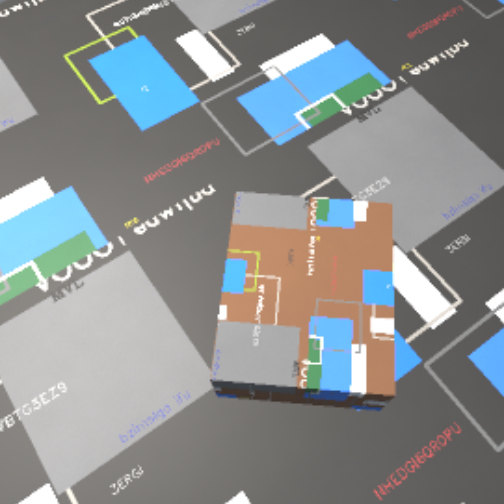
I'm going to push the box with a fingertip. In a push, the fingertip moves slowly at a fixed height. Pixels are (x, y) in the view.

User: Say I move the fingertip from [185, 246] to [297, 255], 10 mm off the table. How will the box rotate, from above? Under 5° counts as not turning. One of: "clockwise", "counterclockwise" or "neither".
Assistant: clockwise
